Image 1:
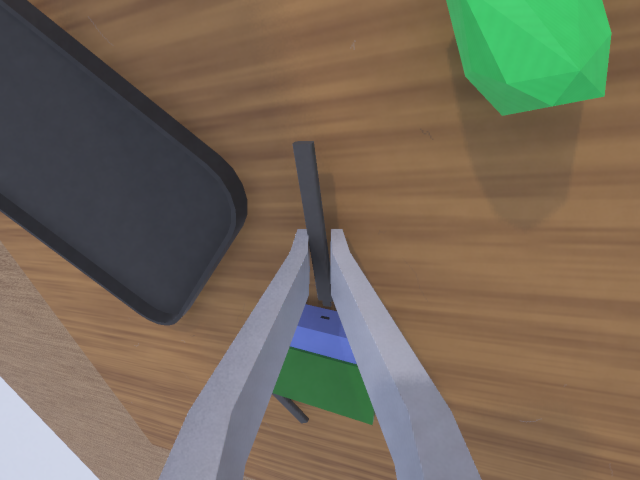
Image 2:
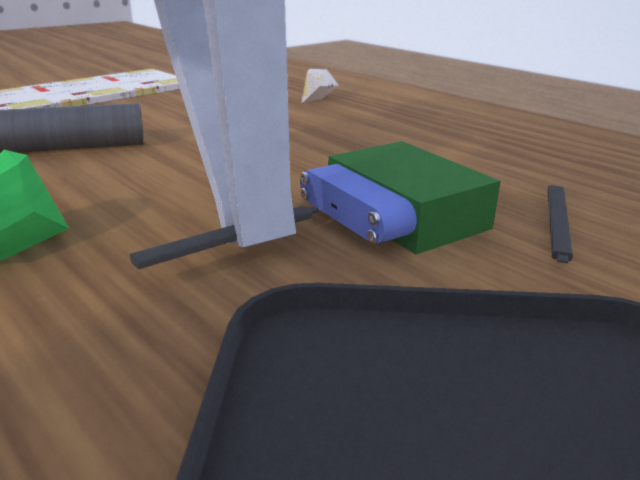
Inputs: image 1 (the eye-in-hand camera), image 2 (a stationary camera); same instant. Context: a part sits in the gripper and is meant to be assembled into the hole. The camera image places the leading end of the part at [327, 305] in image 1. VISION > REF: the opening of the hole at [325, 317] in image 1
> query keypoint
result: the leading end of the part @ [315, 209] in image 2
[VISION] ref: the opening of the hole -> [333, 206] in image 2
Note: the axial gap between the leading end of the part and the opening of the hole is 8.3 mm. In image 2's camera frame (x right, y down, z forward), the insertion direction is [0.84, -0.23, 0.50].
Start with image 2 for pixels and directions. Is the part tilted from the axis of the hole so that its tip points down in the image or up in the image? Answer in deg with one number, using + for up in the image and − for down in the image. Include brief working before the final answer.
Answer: Tip at [315, 209]
50 mm back along its center line: [208, 240]
If it were straight, that would be at [203, 237]
The difference has a component of 3.3 px down in the image
At about 2.69 px/mm, that's 3.3 / 2.69 = 1.2 mm
Its tail end leans asin(1.2 / 50) = 1° that way, so its tip points up in the image
So: 1
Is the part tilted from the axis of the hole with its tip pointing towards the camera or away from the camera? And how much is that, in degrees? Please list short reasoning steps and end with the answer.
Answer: If it were straight, the part would be seen about 60° from end-on
It's seen about 55° from end-on
Its tail end leans 60 - 55 = 5° towards the camera, so its tip points away from the camera
So: away, 5°
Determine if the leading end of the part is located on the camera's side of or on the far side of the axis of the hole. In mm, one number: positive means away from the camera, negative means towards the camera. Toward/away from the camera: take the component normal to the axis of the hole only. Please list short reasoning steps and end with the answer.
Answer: Image 2: tip at [315, 209], hole at [333, 206]
Image 1: tip at [327, 305], hole at [325, 317]
Let g be the gap along the axis, d the offset away from image 2's camera, and s the offset downward in image 2
s ≈ -0.6 mm
In image 2 it looks 7.7 mm out along the axis: 0.85 g + 0.53 d = 7.7
In image 1 it looks 1.2 mm across the axis (right is positive): 0.99 d - 0.14 s = 1.2
Solving: g = 8.4 mm, d = 1.1 mm
So: 1.1
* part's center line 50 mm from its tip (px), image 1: [313, 213]
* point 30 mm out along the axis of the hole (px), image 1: [323, 269]
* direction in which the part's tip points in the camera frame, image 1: [0.12, 0.84, 0.52]
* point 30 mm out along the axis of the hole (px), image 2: [271, 222]
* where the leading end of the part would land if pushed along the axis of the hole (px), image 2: [332, 205]
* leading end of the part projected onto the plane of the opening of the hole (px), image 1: [327, 318]
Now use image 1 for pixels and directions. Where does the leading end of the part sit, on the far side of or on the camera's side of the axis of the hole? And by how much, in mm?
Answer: camera's side, 0.4 mm
